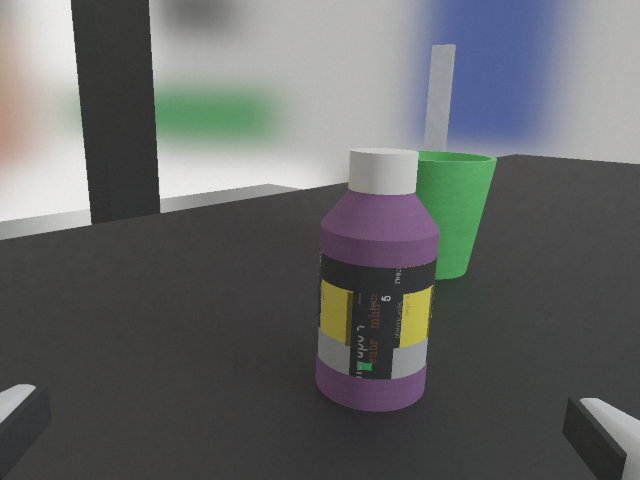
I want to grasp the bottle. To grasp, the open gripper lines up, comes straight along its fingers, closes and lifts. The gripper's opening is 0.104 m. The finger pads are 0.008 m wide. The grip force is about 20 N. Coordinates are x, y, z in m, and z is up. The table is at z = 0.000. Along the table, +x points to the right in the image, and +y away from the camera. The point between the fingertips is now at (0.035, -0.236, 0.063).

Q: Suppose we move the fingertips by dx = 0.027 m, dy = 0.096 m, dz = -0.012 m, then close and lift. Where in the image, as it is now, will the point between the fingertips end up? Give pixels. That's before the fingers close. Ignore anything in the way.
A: (380, 294)

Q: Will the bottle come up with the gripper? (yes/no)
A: no

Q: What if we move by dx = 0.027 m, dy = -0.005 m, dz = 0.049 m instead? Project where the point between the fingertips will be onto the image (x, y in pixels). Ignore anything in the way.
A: (476, 175)

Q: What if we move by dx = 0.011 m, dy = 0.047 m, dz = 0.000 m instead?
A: (348, 314)

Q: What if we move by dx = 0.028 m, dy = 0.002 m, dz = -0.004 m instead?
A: (442, 420)
